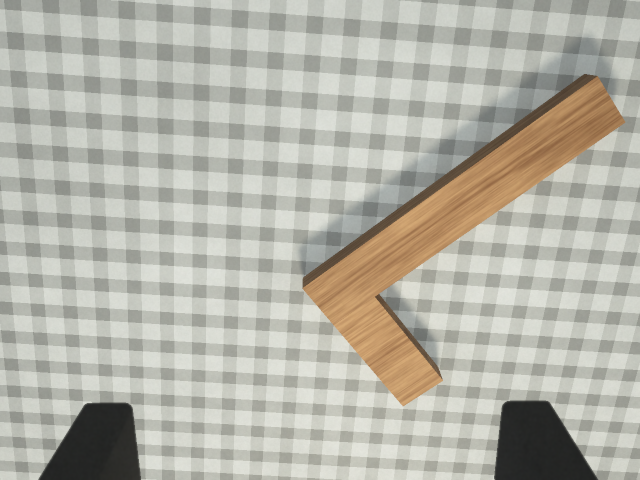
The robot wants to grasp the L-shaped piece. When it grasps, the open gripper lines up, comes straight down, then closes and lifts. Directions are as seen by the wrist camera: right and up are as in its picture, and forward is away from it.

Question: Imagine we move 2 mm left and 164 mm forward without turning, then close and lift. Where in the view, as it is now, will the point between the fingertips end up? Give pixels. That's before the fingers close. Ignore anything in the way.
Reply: [315, 318]

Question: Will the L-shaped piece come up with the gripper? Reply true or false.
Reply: false
